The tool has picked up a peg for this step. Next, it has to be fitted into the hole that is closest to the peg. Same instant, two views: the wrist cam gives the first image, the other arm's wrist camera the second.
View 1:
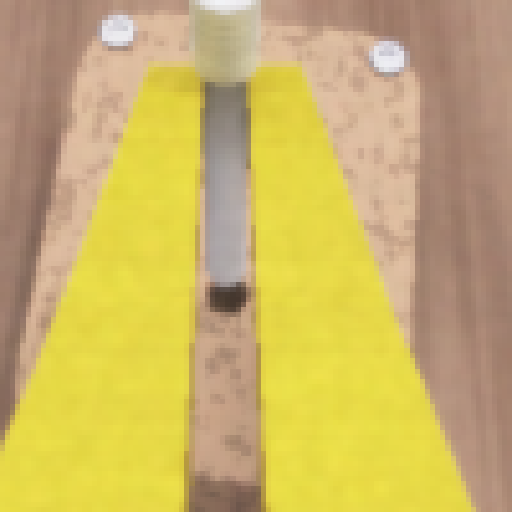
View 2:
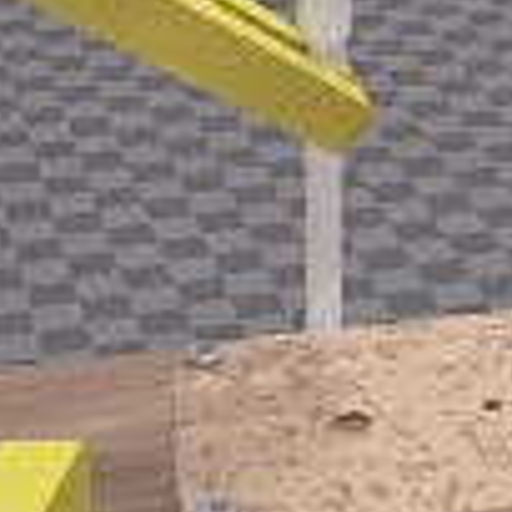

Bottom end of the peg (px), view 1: (225, 267)
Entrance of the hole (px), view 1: (227, 294)
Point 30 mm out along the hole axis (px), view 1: (227, 193)
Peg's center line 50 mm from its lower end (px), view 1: (225, 38)
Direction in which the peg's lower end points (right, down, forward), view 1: [0.00, 0.67, 0.74]
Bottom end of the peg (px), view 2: (323, 336)
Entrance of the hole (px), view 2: (349, 421)
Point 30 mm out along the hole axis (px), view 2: (337, 239)
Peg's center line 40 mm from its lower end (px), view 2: (323, 77)
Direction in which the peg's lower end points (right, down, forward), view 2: [-0.04, 0.90, 0.43]
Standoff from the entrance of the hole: 14.8 mm
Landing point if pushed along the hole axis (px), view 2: (329, 424)
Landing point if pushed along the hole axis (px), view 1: (225, 314)

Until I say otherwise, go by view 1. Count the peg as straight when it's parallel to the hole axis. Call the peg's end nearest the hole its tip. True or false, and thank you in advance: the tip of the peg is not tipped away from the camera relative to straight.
True

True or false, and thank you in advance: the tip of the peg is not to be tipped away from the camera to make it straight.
False

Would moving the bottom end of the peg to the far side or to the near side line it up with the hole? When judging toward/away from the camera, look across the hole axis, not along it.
Far side

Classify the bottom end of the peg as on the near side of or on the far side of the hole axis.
Near side

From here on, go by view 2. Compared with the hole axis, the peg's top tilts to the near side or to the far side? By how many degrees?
Far side, 1 degree

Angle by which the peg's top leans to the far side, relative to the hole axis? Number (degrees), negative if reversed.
+1

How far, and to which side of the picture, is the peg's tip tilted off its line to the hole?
4° to the left

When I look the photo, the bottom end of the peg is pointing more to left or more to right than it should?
left
